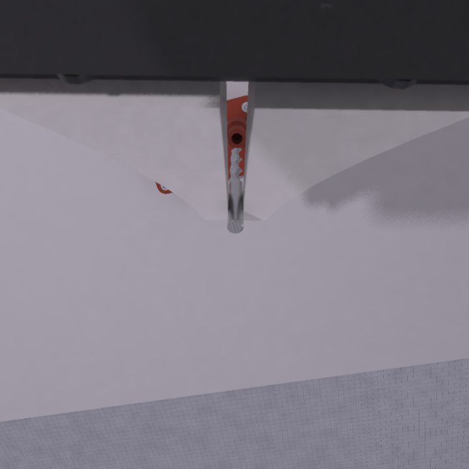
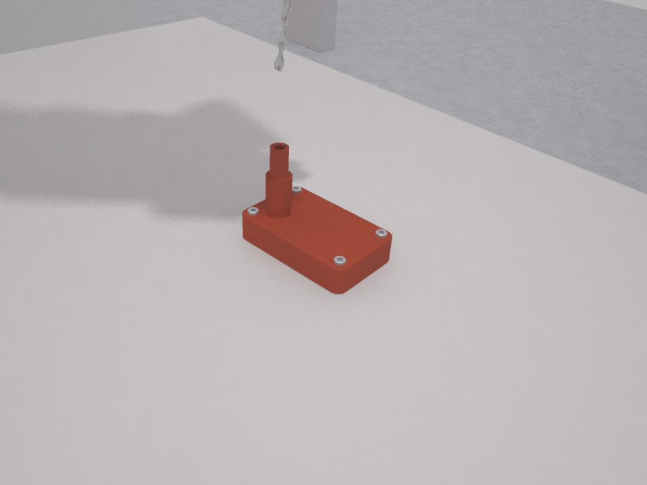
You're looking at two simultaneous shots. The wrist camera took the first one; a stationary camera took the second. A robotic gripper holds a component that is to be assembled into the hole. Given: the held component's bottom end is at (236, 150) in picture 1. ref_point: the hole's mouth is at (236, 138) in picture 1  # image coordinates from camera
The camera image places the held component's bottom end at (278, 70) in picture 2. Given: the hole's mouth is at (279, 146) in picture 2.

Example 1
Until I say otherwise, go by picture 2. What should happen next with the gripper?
Tilt the component's tail end 8° to the left and 5° nearer to the camera, pivoting on its leading end. Shift the component 1 mm to the right and 1 mm further from the camera. Then push it straight in.
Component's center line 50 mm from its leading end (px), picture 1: (235, 213)
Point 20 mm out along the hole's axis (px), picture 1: (236, 146)
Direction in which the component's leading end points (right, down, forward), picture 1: [0.01, -0.51, 0.86]
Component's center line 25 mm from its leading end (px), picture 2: (286, 11)
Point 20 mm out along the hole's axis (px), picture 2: (280, 107)
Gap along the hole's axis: 38 mm
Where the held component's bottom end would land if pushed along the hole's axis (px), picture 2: (276, 147)
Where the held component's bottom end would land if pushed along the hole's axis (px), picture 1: (236, 135)
